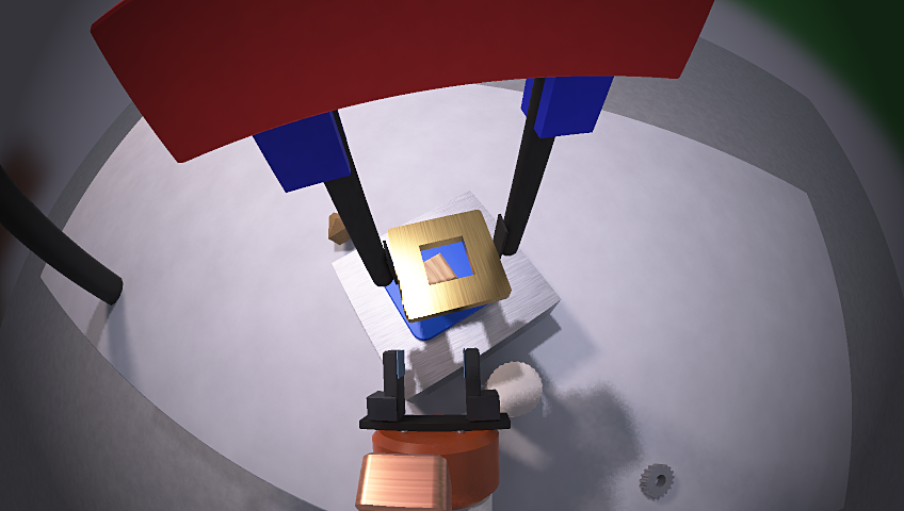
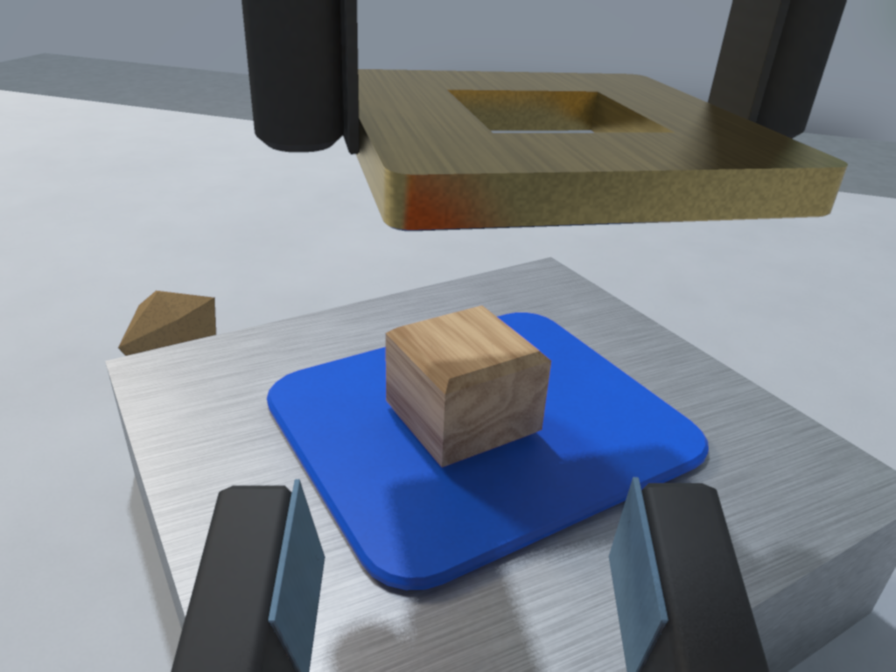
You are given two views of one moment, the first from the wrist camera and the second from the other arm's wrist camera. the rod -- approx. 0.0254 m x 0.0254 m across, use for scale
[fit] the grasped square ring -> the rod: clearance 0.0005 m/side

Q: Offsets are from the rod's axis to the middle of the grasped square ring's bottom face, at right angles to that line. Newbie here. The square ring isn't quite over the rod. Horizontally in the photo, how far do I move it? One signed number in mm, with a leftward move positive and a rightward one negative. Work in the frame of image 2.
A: +11.3 mm
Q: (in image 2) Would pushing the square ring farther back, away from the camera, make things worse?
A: No
